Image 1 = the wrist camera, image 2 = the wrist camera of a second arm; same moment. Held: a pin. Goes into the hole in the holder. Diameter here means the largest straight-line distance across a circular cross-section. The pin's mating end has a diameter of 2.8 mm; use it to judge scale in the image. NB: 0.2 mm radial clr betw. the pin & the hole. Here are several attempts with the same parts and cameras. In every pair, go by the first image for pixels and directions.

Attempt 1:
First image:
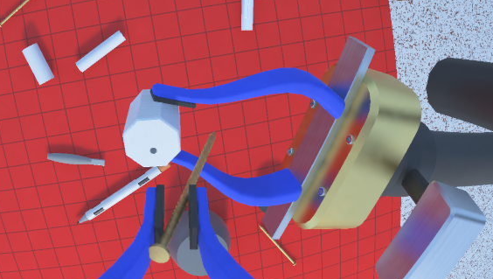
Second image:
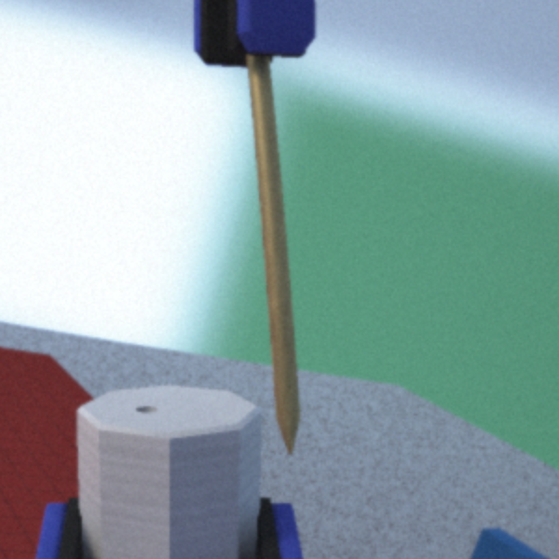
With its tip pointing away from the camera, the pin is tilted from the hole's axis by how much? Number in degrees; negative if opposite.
2

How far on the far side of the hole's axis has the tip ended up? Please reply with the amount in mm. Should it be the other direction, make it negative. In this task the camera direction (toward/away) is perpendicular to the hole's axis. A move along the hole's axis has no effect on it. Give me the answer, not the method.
-9
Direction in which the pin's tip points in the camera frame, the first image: [0.27, -0.33, 0.90]

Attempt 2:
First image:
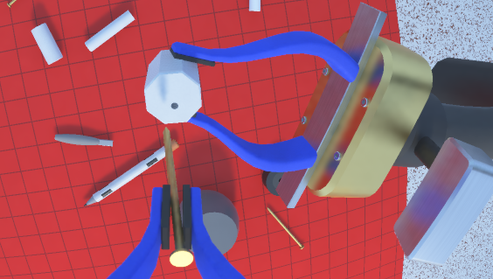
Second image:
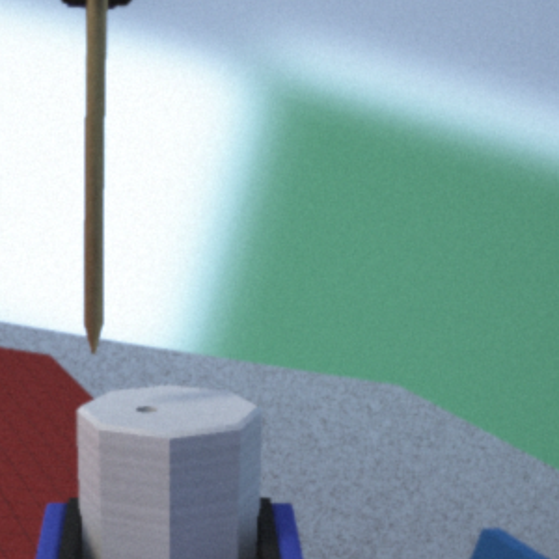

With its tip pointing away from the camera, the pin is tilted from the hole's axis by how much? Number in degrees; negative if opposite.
0

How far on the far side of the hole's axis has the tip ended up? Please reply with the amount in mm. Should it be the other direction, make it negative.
7
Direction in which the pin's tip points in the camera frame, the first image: [-0.08, -0.37, 0.93]

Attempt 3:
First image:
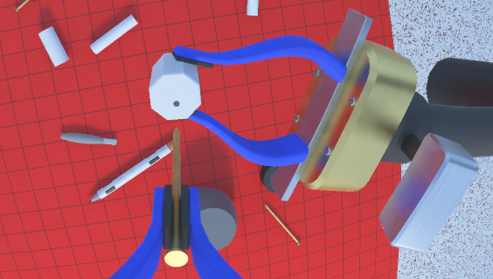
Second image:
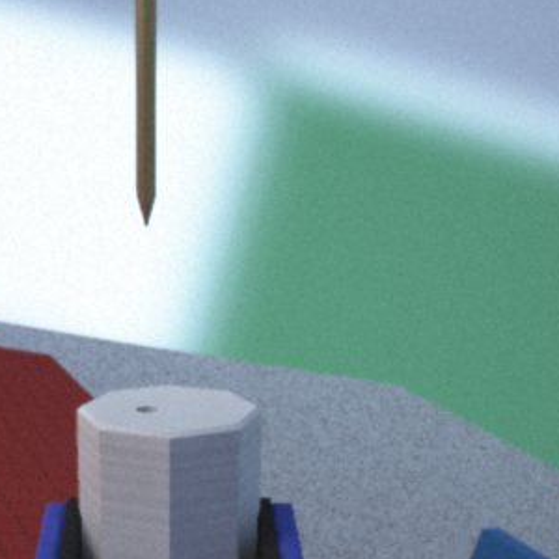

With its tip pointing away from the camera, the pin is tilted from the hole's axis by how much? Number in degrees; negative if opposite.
0

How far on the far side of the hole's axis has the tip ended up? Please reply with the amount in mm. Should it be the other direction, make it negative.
0
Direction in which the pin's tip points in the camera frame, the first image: [0.00, -0.36, 0.93]

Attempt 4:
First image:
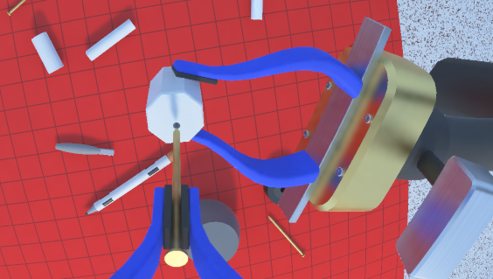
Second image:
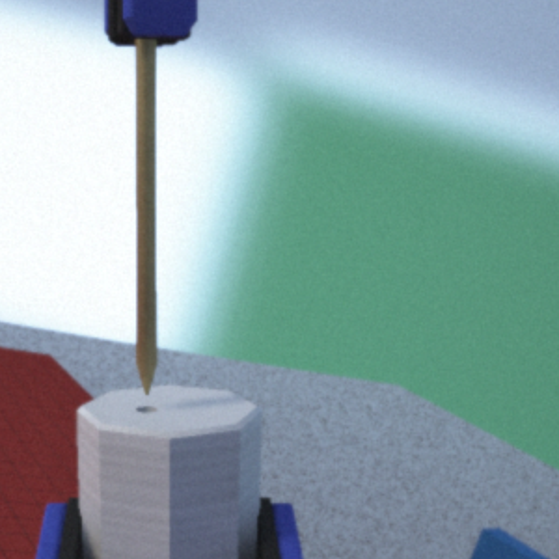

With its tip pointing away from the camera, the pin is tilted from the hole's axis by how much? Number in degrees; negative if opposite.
0

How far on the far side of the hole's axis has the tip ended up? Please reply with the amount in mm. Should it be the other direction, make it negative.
0
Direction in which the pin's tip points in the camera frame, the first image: [0.00, -0.36, 0.93]

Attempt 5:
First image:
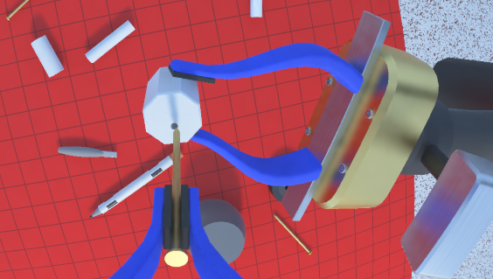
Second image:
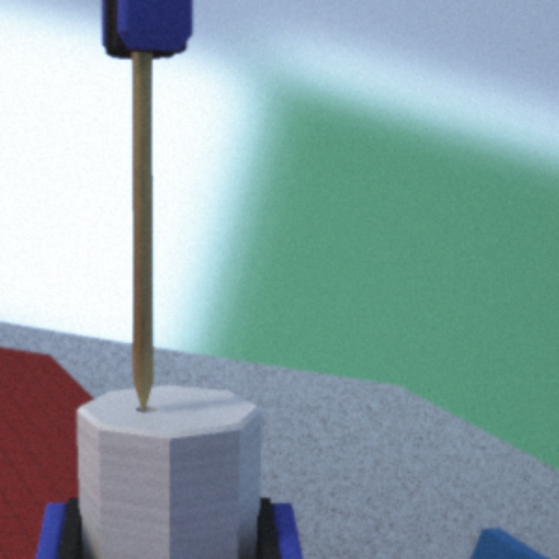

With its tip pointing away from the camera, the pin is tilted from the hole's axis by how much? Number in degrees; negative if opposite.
0

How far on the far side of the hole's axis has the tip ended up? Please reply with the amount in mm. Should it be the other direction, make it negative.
1
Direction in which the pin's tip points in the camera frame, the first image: [0.00, -0.36, 0.93]
